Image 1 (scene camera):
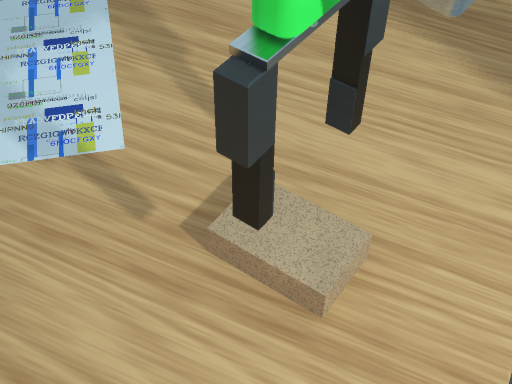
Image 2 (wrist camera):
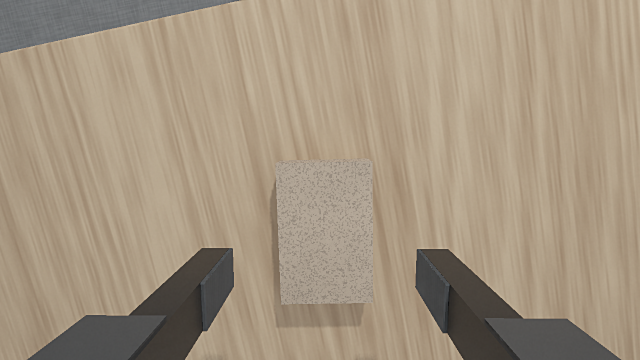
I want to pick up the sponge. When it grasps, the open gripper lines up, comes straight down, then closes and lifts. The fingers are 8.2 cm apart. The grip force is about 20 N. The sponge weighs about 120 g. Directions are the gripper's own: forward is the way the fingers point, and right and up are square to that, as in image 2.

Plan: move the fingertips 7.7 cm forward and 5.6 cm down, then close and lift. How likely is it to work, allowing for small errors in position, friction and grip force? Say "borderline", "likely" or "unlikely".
likely

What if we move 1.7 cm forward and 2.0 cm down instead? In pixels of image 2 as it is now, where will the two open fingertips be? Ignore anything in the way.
[243, 292] and [405, 293]

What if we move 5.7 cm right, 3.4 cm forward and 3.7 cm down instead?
[351, 307] and [498, 308]

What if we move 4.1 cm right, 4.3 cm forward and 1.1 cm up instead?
[324, 221] and [468, 221]

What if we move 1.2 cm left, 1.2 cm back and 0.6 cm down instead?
[197, 292] and [393, 293]

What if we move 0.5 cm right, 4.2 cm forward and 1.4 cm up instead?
[260, 214] and [405, 215]

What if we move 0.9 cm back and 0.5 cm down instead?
[228, 286] and [421, 287]

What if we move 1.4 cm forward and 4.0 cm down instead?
[243, 332] and [405, 333]
